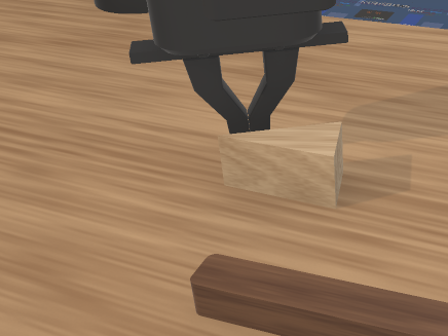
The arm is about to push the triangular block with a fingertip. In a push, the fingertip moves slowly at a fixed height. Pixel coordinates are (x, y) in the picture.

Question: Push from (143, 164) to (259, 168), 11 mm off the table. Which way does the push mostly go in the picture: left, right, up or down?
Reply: right

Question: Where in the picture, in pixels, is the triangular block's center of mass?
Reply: (298, 163)

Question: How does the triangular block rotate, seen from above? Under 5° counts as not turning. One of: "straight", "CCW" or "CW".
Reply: straight
